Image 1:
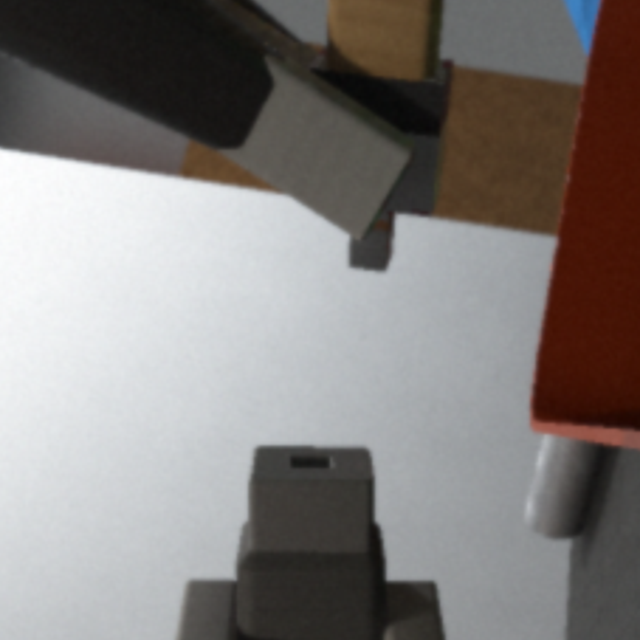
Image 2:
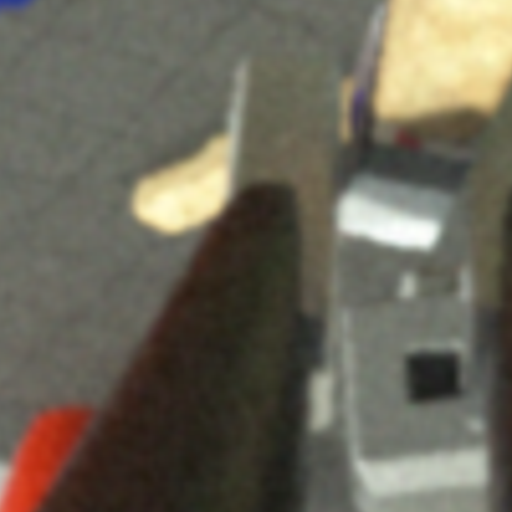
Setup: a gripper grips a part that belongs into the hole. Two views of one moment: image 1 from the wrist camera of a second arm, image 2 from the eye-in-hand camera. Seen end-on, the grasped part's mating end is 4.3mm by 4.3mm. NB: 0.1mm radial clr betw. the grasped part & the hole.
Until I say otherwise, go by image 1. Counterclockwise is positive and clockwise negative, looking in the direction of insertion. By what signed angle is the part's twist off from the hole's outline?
-12°

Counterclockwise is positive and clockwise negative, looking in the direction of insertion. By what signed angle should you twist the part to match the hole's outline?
+12°

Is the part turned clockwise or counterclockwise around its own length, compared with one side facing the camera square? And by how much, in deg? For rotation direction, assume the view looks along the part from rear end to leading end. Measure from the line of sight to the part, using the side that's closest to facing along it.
Hard to tell from this view: somewhere between 23 deg clockwise and 10 deg counterclockwise. A closer look or another angle would help.

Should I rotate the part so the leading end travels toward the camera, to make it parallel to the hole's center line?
Yes

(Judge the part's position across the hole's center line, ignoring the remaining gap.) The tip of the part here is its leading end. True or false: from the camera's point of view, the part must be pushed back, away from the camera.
False

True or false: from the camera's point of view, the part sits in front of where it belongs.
False

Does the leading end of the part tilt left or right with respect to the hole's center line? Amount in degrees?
2 deg left

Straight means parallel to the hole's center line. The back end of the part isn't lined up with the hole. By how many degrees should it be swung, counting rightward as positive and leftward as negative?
-2°
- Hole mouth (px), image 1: (311, 461)
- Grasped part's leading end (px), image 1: (370, 261)
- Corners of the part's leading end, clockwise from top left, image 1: (354, 250), (393, 255), (386, 273), (347, 268)
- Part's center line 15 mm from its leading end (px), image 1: (379, 122)
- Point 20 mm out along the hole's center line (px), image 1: (312, 283)
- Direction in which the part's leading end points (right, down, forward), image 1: [-0.05, 0.72, 0.69]
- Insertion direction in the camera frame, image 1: [-0.02, 0.92, 0.40]
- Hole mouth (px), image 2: (434, 373)
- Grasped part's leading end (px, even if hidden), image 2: (368, 198)
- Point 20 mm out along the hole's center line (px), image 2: (405, 287)
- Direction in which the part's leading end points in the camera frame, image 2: [-0.27, 0.46, 0.85]
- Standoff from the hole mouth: 22.1 mm
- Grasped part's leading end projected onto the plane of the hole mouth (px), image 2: (404, 302)
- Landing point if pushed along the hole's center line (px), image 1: (365, 457)

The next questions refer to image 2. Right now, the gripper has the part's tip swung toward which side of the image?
Left

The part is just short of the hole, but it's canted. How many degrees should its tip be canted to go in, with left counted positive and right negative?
-20°
